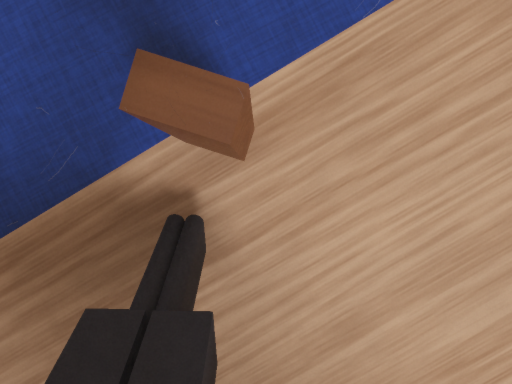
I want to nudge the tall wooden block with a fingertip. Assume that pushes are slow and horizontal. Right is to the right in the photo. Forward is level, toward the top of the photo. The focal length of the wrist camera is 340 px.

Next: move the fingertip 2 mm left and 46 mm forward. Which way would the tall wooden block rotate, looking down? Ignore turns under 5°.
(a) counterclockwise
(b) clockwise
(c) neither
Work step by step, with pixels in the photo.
The push goes from [187, 233] to [182, 130].
In the photo, it goes mostly up.
The center of mass is at [207, 122]. Projected to the push's height, it's at [215, 131].
The push's line passes left of the center of mass.
Pushing up, left of the center of mass, turns it clockwise.
Answer: b
